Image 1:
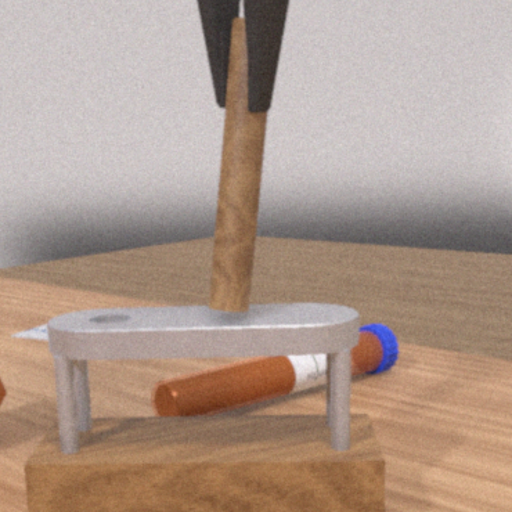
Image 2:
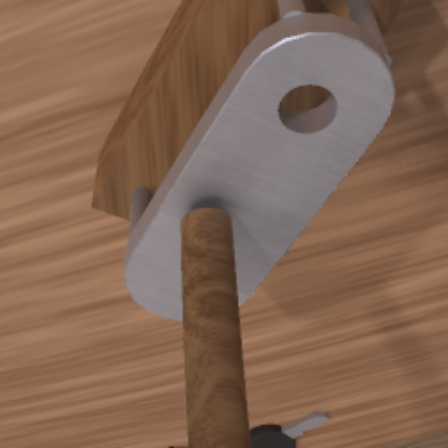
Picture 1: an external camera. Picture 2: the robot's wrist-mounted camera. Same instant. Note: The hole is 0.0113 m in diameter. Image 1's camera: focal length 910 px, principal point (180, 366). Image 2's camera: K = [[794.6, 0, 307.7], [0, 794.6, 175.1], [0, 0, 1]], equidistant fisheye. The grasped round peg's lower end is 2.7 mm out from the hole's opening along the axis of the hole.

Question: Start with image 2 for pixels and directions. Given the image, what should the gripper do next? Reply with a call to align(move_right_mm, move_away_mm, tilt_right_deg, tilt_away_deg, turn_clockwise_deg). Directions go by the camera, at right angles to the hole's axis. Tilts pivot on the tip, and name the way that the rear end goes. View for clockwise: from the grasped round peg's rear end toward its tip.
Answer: align(21.9, -24.4, 0, -8, 0)
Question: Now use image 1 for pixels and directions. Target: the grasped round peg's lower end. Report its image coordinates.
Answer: (228, 309)
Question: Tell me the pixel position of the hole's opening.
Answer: (109, 318)
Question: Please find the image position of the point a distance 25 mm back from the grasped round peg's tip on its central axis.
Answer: (237, 212)
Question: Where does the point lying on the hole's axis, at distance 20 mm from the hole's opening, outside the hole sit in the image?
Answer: (105, 244)
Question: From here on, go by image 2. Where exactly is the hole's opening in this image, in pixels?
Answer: (307, 109)
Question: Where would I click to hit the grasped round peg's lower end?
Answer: (206, 224)
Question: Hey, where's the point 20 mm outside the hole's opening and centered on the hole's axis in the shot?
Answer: (320, 177)
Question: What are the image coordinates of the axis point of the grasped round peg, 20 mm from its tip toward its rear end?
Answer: (210, 306)
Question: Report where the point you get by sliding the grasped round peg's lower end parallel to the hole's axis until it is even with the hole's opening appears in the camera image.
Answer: (206, 215)
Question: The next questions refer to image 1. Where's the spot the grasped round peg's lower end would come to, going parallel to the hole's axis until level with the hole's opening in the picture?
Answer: (228, 319)
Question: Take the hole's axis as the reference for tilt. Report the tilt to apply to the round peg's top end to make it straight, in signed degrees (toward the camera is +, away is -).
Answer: +4.2°
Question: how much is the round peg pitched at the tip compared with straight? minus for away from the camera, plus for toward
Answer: +4.2°
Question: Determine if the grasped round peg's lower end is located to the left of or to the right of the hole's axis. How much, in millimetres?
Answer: 31.7 mm right
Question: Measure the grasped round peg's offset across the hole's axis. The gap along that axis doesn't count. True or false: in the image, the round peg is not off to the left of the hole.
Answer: True
